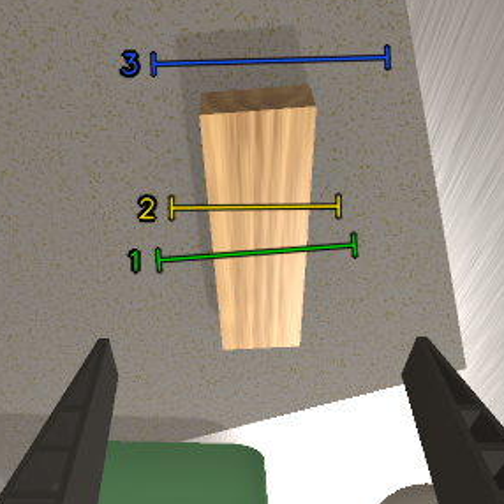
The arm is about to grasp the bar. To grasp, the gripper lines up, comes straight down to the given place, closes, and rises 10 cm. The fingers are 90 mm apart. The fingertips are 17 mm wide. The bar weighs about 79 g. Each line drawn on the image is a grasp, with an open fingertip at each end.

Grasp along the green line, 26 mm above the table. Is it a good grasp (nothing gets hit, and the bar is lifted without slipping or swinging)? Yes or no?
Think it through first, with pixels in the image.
Open fingertips: (158, 260) and (354, 245)
Way in: clear.
Between the pads: nothing. They close 3 mm short of it.
Answer: No
